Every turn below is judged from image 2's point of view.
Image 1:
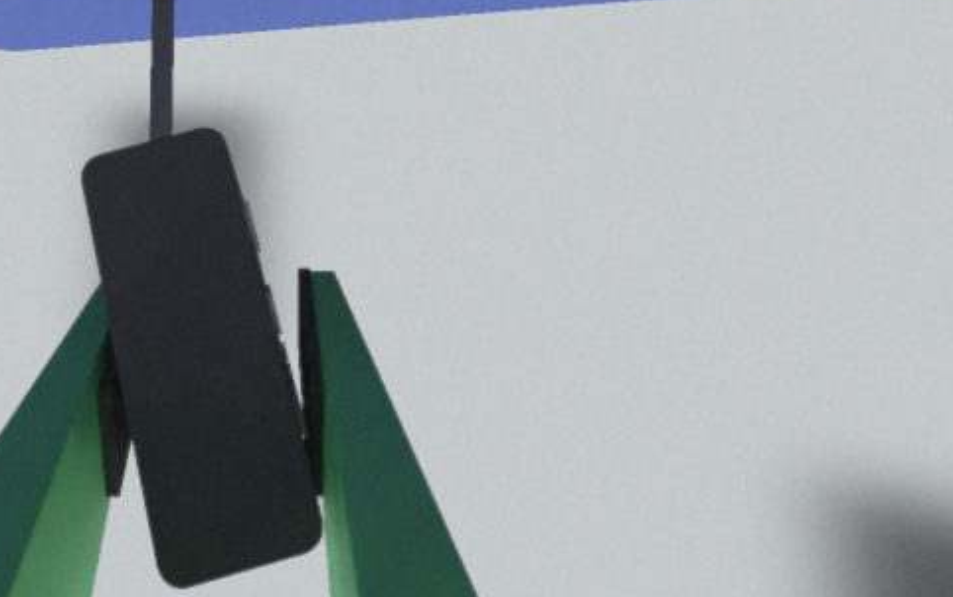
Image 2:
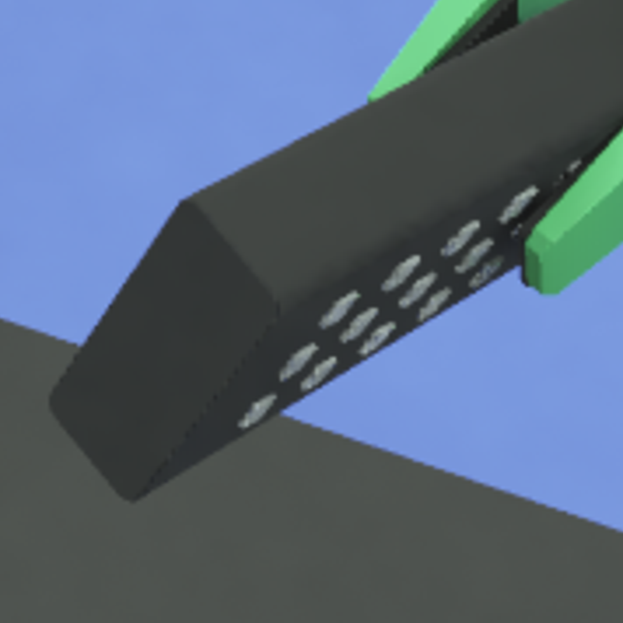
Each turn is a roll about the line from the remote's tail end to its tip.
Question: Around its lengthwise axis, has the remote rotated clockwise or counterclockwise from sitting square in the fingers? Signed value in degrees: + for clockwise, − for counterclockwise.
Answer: 14
